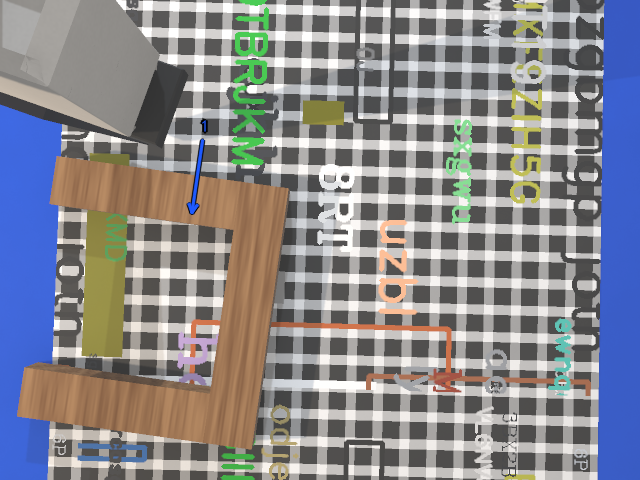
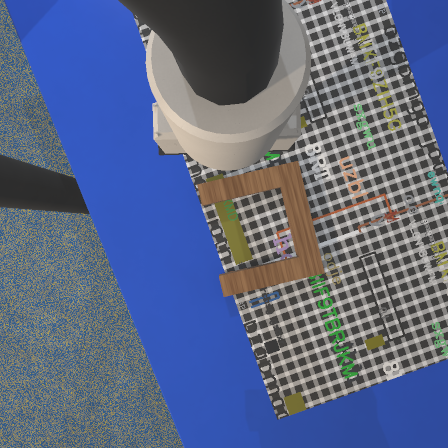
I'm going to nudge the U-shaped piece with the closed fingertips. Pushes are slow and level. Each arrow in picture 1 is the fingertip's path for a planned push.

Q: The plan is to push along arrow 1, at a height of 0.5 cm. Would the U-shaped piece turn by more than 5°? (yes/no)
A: no

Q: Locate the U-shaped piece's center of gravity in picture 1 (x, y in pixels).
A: (180, 303)
